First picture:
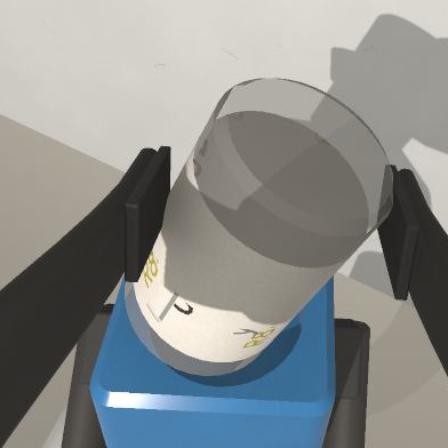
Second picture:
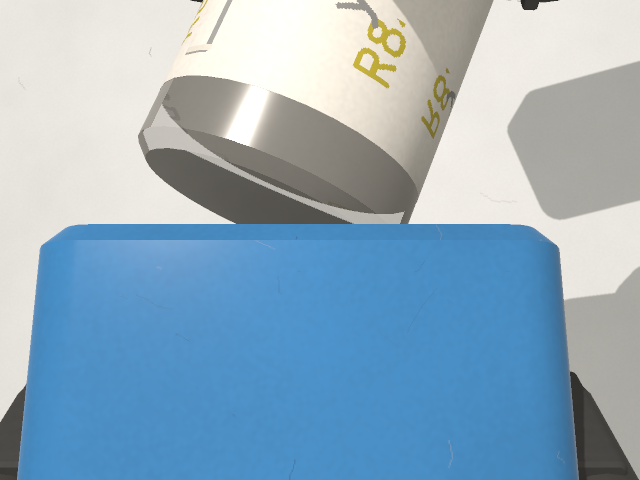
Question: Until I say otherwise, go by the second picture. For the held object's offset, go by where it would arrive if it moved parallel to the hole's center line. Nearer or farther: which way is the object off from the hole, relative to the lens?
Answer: Nearer

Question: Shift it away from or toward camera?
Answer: Away

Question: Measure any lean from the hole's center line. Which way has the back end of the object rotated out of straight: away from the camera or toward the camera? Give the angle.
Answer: Toward the camera, 2°

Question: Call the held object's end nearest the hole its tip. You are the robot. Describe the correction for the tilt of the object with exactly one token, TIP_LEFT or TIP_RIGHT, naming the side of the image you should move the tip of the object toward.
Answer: TIP_RIGHT

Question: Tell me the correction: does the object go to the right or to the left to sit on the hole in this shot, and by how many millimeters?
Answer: To the right, 7 millimeters

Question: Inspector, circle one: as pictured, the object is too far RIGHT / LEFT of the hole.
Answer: Left
